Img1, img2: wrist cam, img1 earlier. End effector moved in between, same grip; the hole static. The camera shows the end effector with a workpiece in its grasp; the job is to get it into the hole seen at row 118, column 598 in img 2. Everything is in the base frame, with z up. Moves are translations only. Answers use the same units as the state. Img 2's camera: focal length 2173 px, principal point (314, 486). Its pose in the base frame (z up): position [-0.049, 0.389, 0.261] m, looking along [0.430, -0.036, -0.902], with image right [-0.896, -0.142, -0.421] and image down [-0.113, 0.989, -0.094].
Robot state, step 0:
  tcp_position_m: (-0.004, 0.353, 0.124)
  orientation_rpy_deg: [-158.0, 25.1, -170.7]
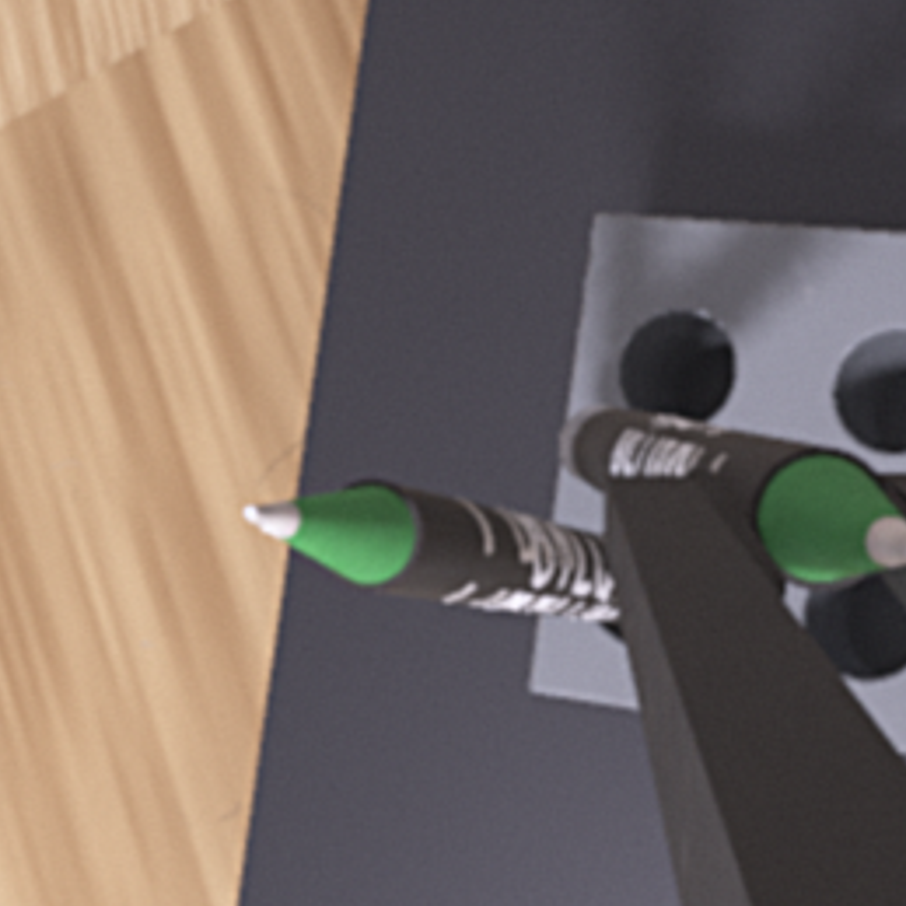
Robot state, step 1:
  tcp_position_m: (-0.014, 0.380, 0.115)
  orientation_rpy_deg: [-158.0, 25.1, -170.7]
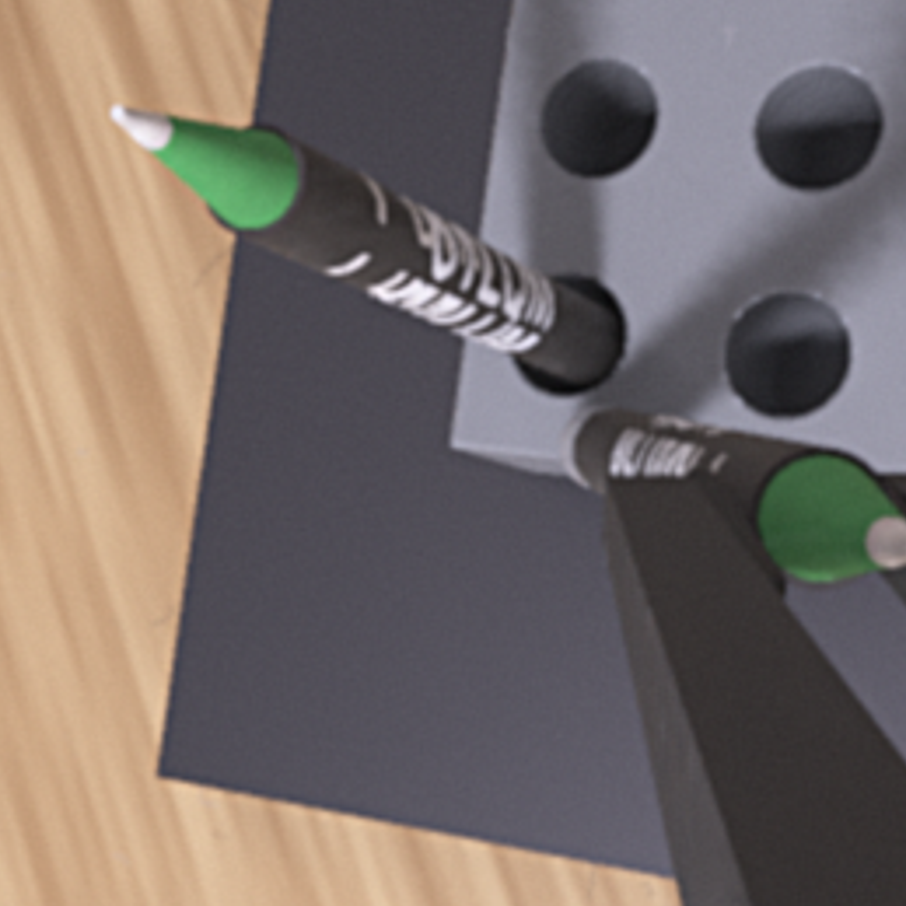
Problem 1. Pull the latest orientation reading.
[-158.0, 25.1, -170.7]
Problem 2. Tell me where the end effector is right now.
(-0.014, 0.380, 0.115)
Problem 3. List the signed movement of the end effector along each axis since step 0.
(-0.010, 0.027, -0.009)
